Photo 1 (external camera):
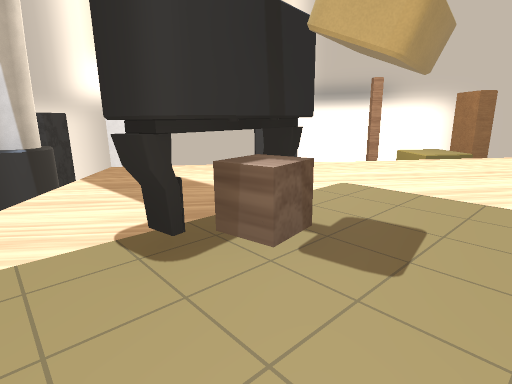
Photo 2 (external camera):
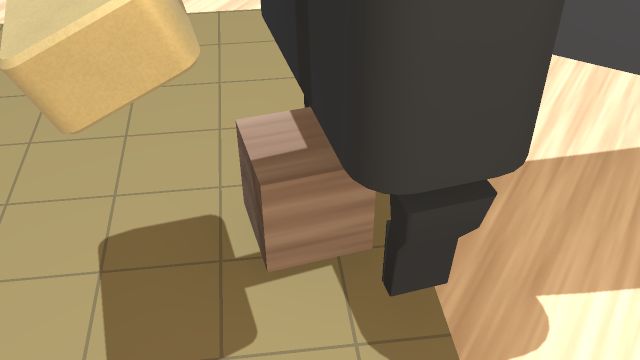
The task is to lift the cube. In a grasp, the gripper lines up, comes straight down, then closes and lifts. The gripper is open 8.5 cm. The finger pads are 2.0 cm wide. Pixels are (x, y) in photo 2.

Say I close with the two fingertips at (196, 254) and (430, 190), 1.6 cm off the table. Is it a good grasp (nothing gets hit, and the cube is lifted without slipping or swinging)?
Yes.
